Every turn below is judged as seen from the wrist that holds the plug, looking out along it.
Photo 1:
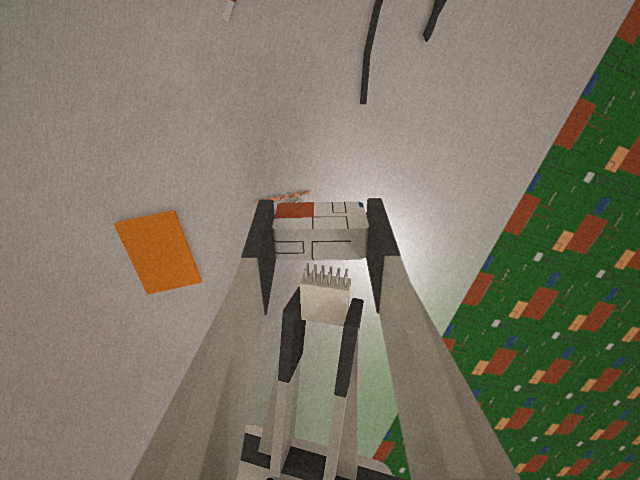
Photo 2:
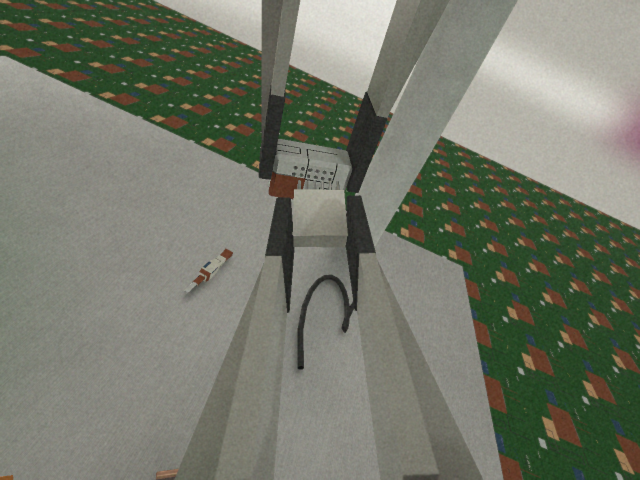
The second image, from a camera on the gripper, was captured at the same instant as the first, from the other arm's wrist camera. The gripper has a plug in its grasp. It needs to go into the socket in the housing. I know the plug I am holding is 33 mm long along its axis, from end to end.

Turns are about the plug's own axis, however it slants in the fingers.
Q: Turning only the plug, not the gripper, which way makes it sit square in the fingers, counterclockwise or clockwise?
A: counterclockwise

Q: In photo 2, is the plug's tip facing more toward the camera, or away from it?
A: away
